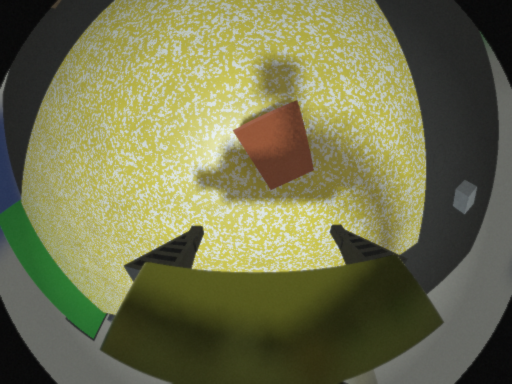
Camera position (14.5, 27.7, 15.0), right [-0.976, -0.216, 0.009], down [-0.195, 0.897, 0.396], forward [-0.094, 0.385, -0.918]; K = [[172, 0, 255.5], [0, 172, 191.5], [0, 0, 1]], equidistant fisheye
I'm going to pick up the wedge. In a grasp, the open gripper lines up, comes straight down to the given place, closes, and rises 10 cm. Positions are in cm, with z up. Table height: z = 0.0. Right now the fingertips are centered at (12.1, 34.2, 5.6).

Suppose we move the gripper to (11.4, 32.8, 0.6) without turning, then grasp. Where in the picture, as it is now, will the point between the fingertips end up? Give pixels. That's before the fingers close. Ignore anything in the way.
(275, 186)

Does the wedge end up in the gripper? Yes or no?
No

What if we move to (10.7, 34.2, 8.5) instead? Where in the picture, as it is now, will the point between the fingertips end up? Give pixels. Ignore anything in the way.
(296, 264)

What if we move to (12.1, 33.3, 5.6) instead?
(272, 219)
